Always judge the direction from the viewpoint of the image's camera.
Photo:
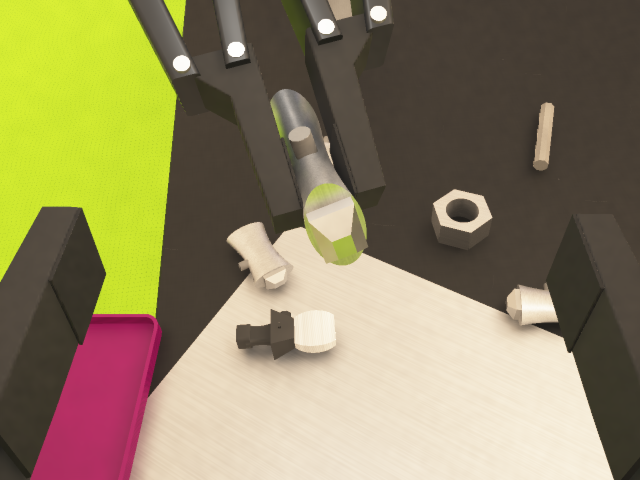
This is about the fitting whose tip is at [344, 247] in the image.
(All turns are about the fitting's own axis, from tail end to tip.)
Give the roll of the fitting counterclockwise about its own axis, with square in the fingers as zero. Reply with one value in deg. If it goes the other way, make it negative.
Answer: 8
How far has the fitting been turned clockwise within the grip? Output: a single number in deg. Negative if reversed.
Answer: -8
